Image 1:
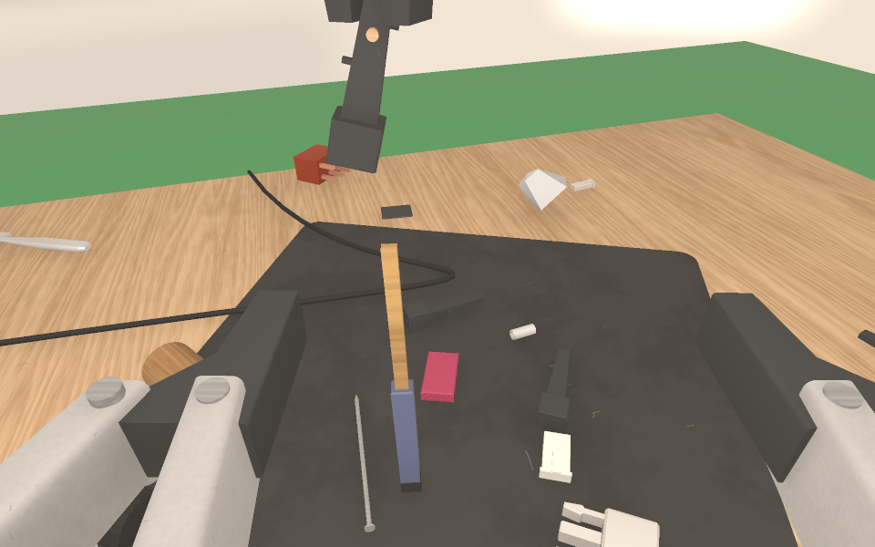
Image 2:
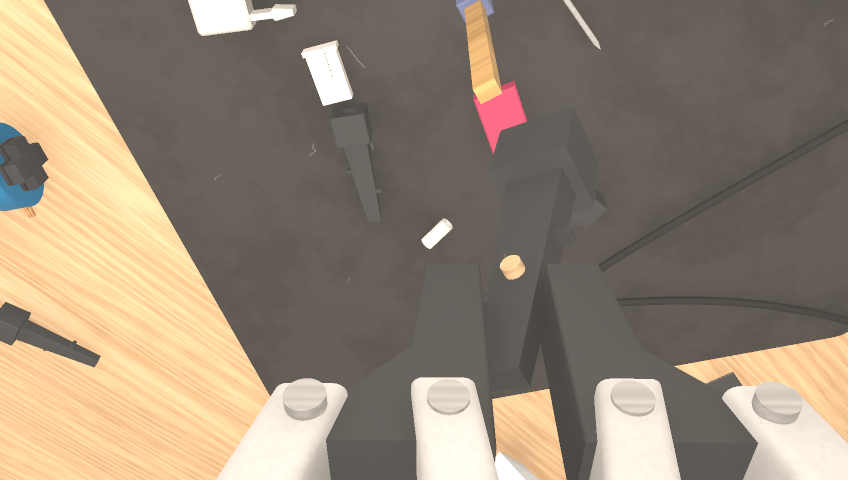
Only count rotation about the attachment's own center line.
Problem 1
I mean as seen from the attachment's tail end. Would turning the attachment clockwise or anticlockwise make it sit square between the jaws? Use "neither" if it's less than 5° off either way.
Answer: clockwise
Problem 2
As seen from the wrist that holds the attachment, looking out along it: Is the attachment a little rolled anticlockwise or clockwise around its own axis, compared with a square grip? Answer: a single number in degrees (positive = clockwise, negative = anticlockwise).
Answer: -30
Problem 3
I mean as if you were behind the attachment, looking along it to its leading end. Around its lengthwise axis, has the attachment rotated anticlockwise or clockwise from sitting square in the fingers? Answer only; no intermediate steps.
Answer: anticlockwise
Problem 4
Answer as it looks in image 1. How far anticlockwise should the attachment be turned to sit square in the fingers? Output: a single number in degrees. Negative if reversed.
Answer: -30
